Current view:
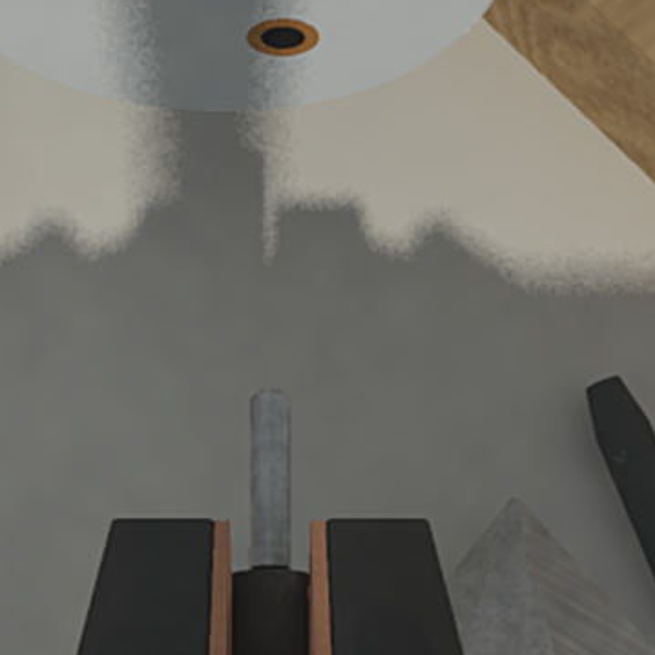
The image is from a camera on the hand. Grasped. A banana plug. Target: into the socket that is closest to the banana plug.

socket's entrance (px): [282, 37]
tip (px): [270, 392]
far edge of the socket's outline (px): [282, 49]
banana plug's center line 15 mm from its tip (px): [270, 542]
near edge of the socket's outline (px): [283, 25]
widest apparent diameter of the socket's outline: 45 px
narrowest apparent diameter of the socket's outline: 23 px
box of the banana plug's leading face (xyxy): [256, 388, 284, 395]
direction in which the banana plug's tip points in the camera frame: [0.00, -0.97, 0.24]
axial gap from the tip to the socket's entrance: 37.6 mm
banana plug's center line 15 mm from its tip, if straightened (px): [270, 542]
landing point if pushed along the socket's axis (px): [270, 48]
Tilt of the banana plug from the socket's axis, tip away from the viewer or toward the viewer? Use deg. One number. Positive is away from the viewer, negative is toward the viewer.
-0.3
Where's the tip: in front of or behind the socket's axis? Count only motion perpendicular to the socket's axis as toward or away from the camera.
behind
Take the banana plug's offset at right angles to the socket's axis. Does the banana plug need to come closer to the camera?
Yes.
